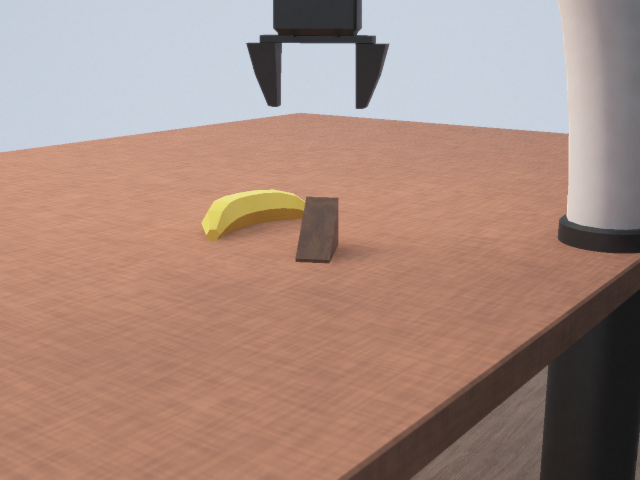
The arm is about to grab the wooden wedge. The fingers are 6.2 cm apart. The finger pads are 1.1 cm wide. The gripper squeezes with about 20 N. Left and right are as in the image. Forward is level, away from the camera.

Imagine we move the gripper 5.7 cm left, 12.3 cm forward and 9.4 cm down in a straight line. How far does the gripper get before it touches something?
All the way
